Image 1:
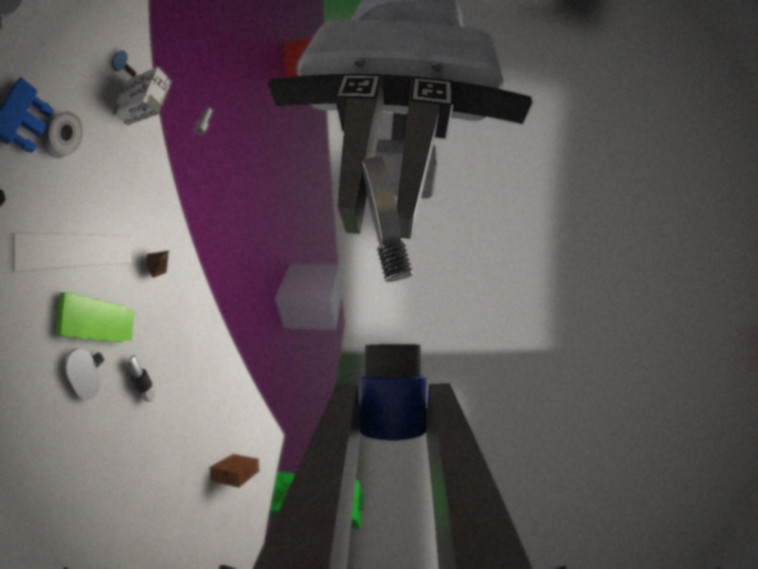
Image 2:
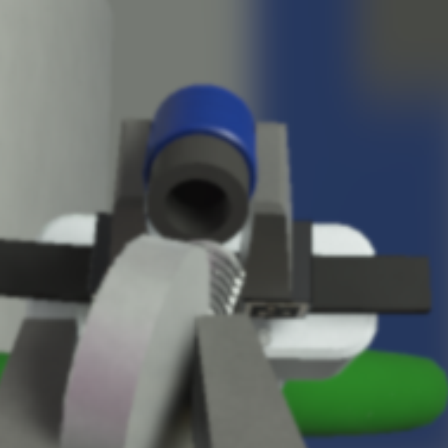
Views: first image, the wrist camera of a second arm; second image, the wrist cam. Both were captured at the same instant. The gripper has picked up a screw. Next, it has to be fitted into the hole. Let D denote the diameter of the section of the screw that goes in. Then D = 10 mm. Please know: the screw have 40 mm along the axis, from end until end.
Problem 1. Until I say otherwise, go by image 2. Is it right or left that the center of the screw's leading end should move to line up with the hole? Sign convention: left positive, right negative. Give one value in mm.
+2

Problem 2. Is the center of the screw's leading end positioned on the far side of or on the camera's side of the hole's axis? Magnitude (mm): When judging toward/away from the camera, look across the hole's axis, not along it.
5 mm to the camera's side

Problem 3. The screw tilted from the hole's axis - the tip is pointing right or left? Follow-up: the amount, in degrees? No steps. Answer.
13° right

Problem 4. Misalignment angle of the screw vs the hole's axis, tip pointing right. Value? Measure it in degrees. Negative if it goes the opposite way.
+13

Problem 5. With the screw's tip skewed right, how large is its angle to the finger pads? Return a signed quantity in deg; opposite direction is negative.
+20

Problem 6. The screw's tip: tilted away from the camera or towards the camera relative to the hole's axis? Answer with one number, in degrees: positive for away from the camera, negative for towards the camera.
-5
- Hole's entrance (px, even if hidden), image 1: (392, 345)
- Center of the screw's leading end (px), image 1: (399, 277)
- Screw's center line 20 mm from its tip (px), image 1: (384, 221)
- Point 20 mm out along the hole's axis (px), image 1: (392, 279)
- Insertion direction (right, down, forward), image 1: [0.00, 0.97, -0.22]
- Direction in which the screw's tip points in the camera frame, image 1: [0.23, 0.96, -0.15]
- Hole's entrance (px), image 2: (197, 207)
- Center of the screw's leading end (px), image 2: (208, 267)
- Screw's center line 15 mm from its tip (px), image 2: (173, 349)
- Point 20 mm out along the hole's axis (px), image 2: (190, 288)
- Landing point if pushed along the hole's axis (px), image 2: (213, 180)
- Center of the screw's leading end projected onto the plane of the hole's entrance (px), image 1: (400, 346)

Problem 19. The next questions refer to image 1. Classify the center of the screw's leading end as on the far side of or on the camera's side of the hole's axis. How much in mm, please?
5 mm to the far side

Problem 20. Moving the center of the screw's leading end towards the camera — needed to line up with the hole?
Yes
